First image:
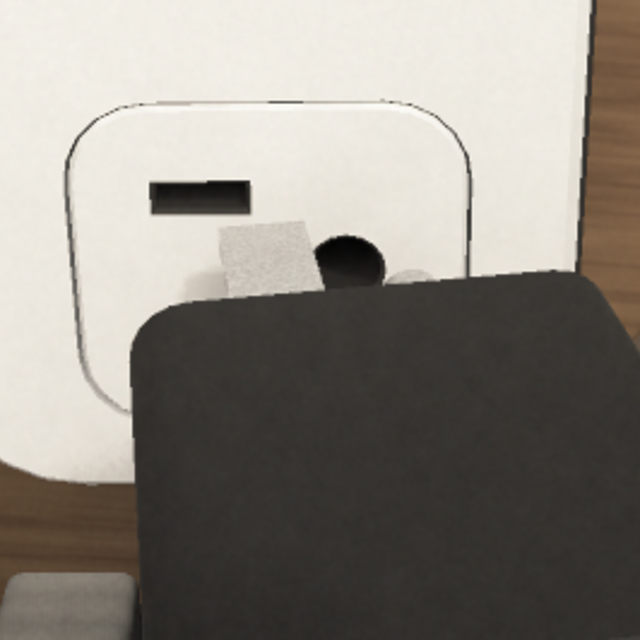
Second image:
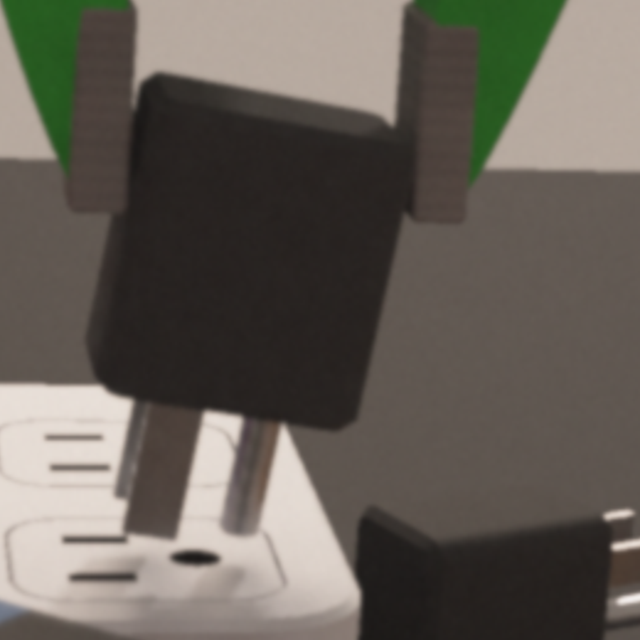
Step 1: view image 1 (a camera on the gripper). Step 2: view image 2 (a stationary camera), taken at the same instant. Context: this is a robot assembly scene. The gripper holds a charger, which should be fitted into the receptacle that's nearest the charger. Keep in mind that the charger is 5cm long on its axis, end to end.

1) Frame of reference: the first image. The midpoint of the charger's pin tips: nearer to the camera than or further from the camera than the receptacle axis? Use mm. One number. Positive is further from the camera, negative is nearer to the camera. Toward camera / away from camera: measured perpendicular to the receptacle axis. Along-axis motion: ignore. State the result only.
0.0
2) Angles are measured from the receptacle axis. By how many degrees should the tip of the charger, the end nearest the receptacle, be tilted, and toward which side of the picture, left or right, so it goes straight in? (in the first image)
9° to the right
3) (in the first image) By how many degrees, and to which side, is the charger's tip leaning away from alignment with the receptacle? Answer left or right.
9 degrees, left
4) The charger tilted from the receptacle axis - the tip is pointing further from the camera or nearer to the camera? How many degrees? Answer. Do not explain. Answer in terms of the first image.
1 degree further
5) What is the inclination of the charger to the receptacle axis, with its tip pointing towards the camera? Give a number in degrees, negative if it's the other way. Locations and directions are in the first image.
-1
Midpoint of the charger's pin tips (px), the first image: (331, 300)
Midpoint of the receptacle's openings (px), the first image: (270, 270)
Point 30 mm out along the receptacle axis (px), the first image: (251, 529)
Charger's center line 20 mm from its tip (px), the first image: (380, 463)
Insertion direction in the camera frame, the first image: [0.01, -0.37, 0.93]
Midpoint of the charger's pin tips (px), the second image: (187, 525)
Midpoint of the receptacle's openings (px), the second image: (144, 558)
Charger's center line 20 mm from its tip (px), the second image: (223, 359)
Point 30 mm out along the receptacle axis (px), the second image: (158, 305)
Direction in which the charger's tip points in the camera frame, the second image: [-0.23, 0.96, 0.13]
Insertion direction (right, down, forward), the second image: [-0.09, 0.98, 0.18]
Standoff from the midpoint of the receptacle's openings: 4.0 mm
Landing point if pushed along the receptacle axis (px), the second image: (185, 558)
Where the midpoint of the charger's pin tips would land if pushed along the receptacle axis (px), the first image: (331, 273)
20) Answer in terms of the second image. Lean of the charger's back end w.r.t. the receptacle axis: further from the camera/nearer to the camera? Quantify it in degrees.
1 degree further
